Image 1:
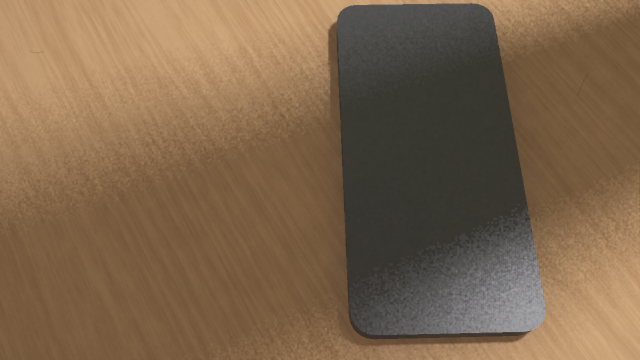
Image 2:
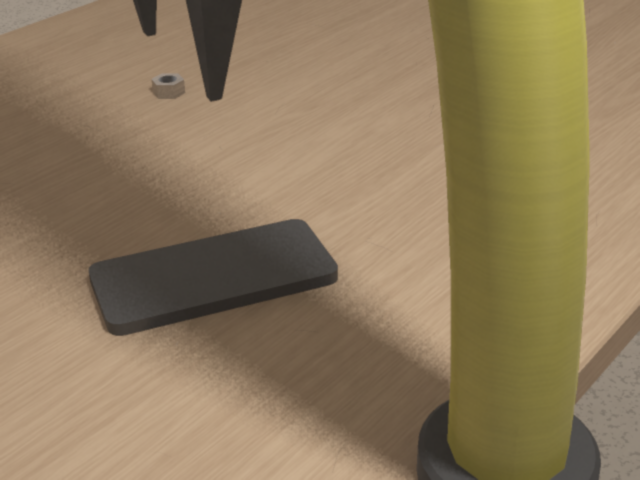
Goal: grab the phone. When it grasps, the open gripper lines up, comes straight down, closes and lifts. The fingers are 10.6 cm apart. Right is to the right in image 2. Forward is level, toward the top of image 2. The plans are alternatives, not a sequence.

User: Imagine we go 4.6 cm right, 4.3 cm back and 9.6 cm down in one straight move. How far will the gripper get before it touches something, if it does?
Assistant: All the way

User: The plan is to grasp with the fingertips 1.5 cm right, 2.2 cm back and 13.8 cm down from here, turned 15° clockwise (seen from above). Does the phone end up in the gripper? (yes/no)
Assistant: yes

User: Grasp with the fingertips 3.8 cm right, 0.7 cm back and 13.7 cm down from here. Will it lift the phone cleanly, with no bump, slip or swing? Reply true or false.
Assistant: true

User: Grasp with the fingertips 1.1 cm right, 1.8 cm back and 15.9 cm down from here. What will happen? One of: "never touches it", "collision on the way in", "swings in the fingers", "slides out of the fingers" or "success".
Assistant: collision on the way in

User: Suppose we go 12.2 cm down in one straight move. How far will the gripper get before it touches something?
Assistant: All the way

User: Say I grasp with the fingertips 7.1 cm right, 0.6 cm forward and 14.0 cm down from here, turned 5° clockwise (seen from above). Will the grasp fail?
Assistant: No.

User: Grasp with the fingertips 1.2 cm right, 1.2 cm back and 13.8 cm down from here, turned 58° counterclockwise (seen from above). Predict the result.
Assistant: A finger hits the phone on the way in.

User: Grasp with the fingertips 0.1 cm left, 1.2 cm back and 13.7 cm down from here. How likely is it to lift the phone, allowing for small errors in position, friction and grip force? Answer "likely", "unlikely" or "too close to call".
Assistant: likely

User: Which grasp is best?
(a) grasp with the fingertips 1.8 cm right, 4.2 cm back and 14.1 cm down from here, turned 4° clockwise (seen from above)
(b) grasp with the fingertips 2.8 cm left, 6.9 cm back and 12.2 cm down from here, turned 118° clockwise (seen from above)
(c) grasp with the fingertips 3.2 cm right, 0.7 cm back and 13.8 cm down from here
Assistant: (c)

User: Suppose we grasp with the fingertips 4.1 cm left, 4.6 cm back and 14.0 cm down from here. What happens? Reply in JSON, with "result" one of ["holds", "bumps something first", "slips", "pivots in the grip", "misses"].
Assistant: {"result": "holds"}
